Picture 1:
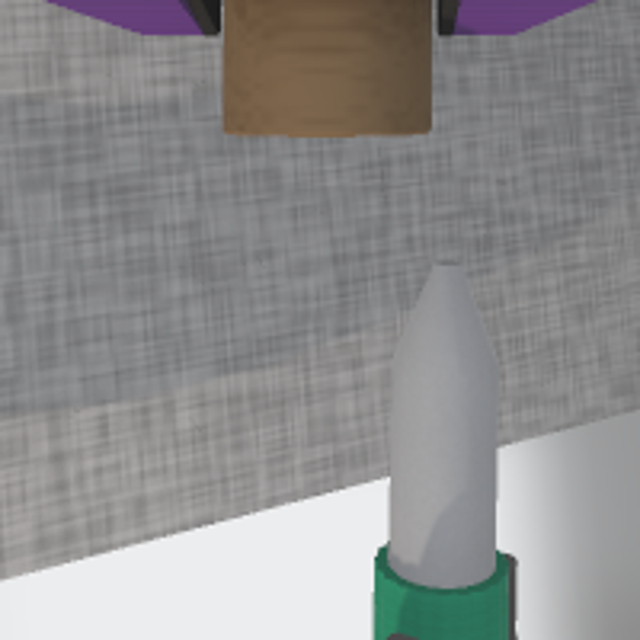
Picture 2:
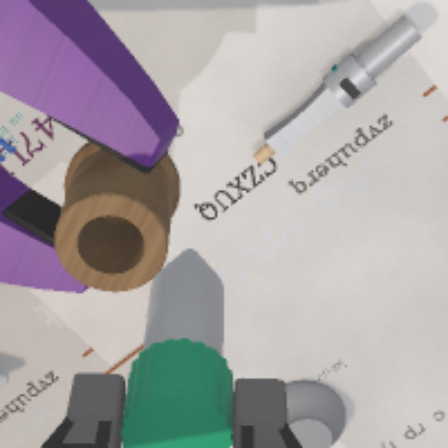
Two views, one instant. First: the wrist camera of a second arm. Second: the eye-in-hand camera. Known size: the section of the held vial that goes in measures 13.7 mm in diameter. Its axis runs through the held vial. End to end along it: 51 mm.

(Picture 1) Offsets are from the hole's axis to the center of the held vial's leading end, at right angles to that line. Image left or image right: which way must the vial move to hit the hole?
Image left

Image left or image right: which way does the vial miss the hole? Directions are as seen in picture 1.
Image right

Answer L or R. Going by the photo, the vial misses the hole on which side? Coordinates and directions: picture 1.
R

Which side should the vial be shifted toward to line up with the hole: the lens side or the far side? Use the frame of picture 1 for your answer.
the lens side

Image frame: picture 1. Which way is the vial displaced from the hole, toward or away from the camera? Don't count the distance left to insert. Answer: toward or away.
away
